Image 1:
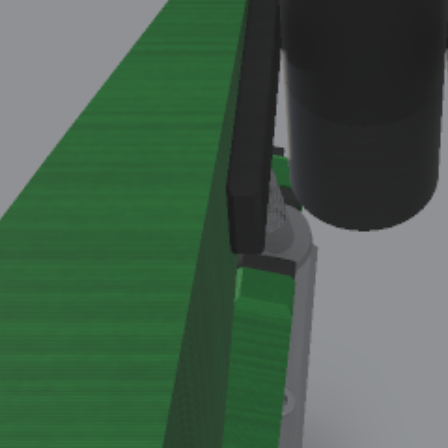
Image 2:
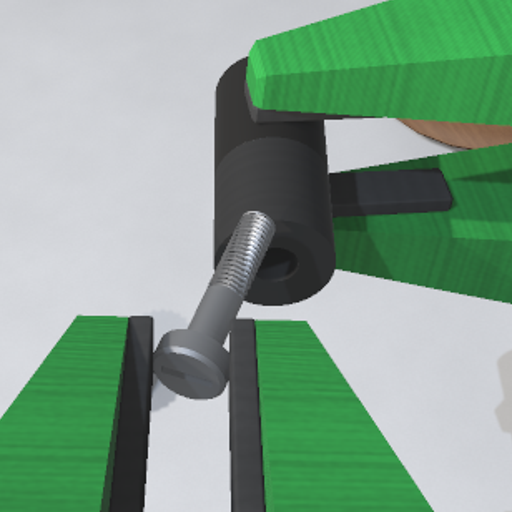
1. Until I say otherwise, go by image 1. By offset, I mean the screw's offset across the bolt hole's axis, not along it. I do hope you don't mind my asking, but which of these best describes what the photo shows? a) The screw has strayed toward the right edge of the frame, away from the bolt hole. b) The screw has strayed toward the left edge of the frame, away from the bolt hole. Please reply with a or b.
b

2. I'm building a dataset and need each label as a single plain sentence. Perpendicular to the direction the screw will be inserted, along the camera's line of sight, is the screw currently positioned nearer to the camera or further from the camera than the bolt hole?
It is positioned further from the camera.

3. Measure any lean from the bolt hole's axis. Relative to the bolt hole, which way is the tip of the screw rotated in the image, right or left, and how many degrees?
Left, 4 degrees

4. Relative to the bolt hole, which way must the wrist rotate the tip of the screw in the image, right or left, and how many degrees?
Right, 4 degrees

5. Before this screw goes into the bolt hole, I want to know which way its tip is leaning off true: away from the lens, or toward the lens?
Toward the lens

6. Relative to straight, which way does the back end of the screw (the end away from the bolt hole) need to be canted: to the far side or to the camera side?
Camera side
